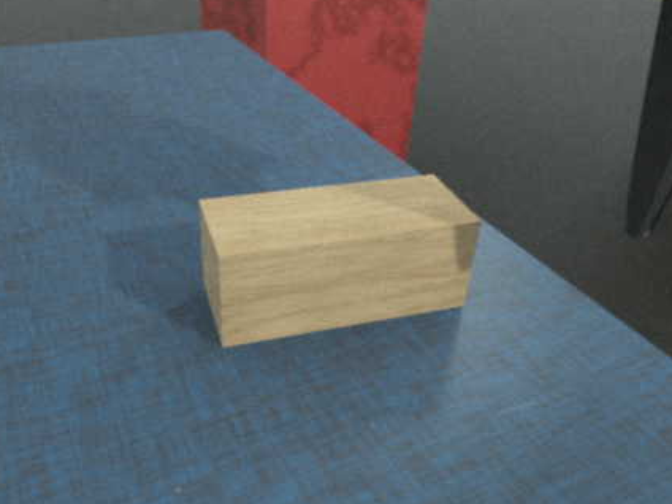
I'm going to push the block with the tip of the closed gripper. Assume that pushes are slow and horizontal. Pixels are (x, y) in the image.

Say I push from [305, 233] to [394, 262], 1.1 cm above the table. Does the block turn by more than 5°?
Yes.
